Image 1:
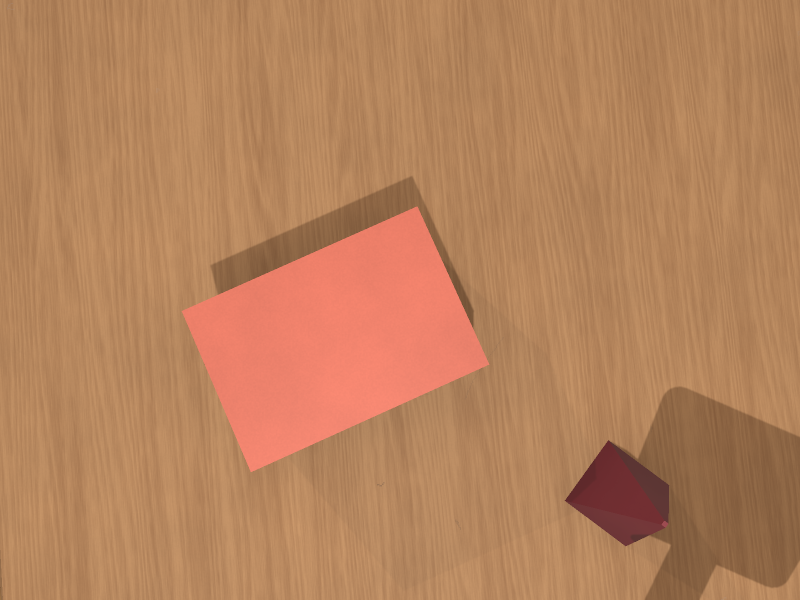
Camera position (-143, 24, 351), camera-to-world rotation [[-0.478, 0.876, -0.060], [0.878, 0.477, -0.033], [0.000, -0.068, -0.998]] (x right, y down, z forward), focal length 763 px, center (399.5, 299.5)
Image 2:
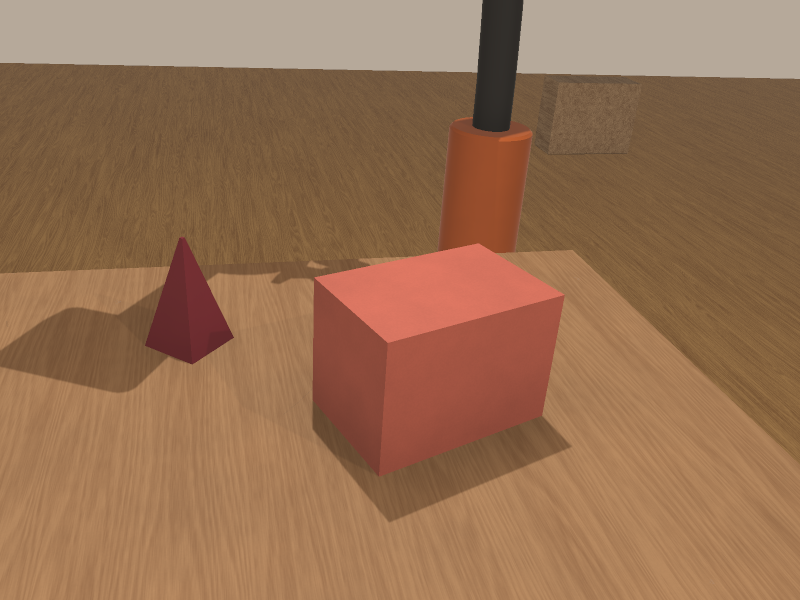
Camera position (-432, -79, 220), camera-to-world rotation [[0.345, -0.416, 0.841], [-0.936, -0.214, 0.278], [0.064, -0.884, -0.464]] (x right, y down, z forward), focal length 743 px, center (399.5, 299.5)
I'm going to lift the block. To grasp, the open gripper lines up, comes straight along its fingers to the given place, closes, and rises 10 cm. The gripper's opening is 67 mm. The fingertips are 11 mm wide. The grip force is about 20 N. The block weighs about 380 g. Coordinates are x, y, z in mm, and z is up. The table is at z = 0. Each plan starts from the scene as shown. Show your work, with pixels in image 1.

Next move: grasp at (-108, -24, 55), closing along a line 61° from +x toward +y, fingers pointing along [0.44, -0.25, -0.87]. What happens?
Open fingertips: (203, 299) and (293, 447)
Their height above the table: 55 mm
Way in: a finger hits the block at (325, 438).
Answer: A finger hits the block on the way in.

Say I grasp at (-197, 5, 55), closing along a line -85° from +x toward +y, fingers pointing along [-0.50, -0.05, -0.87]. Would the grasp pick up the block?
Open fingertips: (346, 175) and (503, 241)
Their height above the table: 55 mm
Way in: clear.
The fingers overlap it by 19 mm from their tips.
They meet a corner or a slope.
That's too steep for friction to hold.
Answer: No
